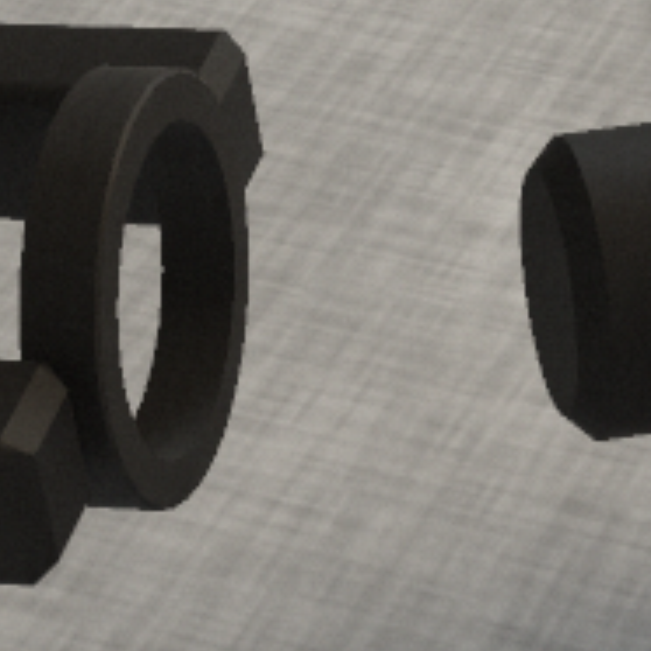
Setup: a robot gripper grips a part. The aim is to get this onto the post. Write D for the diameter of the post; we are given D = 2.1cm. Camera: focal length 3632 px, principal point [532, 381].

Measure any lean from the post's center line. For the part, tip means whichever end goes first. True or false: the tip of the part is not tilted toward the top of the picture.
True
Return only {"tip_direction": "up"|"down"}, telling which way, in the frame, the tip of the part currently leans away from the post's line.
{"tip_direction": "down"}
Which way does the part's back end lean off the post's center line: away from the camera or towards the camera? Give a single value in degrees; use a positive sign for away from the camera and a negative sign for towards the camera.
25
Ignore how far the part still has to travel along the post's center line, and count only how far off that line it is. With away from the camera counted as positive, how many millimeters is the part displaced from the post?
5.6 mm
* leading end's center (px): [178, 290]
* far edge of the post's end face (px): [525, 294]
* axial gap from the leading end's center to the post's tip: 24.2 mm
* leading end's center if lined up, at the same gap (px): [193, 342]
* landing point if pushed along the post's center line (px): [525, 242]
